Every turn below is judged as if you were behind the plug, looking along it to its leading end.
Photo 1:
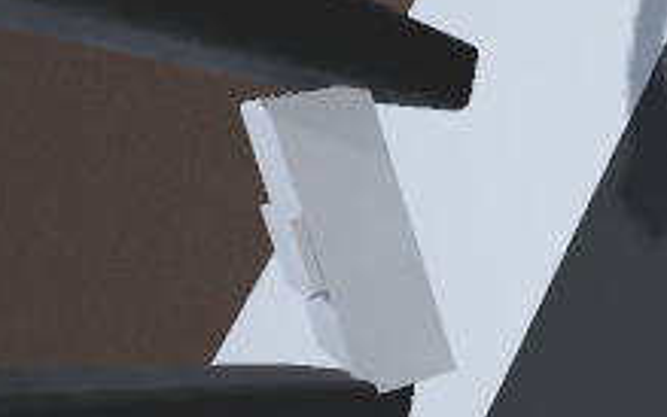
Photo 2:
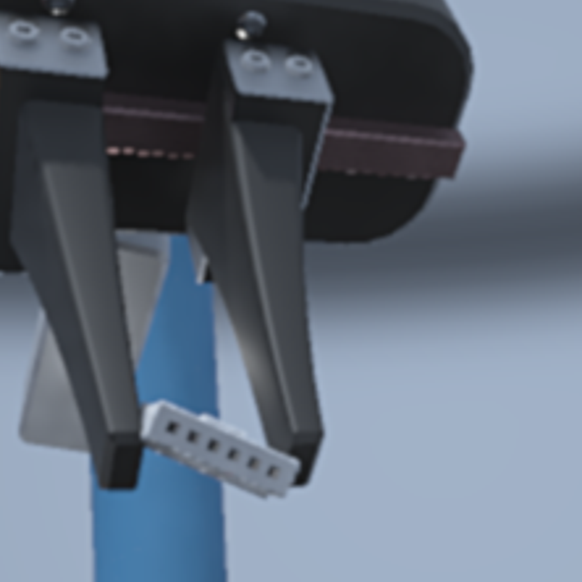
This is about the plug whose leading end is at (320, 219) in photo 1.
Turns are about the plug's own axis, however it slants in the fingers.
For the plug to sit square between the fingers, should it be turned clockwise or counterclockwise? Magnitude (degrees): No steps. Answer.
clockwise, 24.2 degrees
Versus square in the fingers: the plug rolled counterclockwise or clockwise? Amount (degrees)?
counterclockwise, 24.2 degrees
